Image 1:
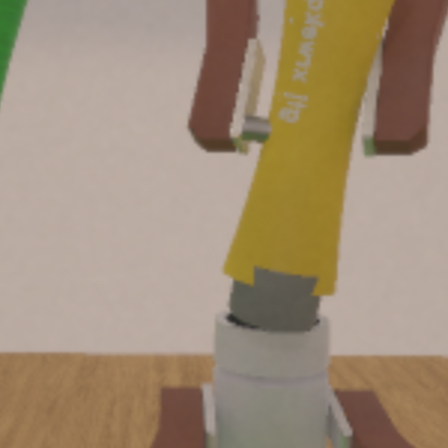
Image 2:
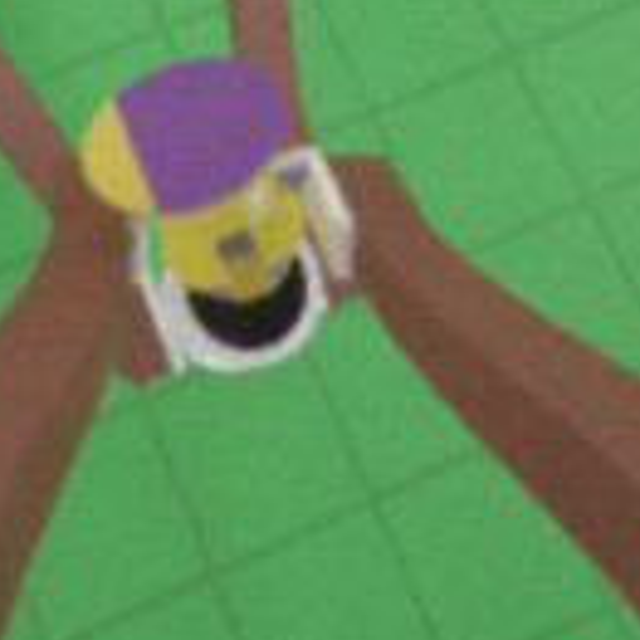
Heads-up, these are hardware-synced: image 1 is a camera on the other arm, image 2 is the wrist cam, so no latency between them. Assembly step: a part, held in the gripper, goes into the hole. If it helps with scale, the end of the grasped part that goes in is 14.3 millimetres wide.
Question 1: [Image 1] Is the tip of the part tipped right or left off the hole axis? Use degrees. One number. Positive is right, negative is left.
-10
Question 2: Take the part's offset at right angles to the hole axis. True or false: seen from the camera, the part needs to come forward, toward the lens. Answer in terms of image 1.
False
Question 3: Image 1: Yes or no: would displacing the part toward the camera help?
No
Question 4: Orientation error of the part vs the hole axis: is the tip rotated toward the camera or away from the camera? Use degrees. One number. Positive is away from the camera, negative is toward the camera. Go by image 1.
5
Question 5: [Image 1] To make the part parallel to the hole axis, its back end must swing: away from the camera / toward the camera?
Away
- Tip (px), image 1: (270, 317)
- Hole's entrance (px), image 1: (272, 318)
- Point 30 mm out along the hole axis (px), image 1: (276, 139)
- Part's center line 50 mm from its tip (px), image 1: (337, 3)
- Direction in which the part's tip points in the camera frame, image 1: [-0.18, 0.97, 0.19]
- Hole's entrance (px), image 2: (246, 285)
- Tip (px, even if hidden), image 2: (237, 242)
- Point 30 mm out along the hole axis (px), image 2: (281, 262)
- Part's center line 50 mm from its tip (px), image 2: (196, 158)
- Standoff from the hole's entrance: 1 mm
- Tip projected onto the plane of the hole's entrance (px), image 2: (236, 243)
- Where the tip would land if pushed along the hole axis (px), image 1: (270, 326)
